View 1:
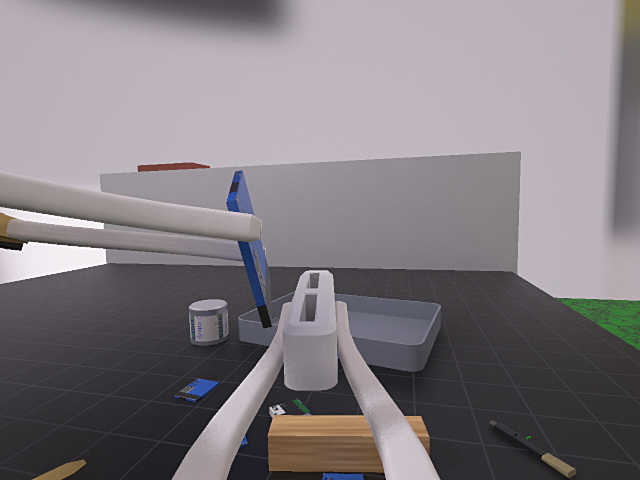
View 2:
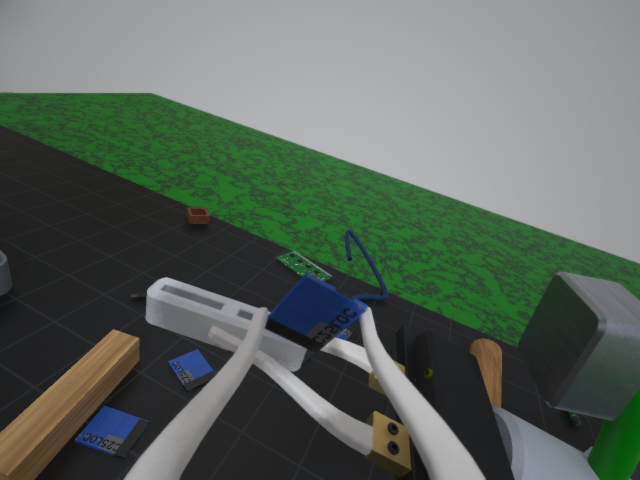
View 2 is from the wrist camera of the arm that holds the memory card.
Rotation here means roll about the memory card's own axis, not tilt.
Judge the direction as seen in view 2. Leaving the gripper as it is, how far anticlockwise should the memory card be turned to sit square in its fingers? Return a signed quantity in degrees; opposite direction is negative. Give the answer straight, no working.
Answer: +7
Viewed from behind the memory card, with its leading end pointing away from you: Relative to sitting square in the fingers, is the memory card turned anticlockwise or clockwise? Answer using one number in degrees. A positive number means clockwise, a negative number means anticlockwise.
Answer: +7
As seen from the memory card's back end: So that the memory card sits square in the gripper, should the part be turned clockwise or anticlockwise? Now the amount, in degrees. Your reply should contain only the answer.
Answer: anticlockwise, 7 degrees
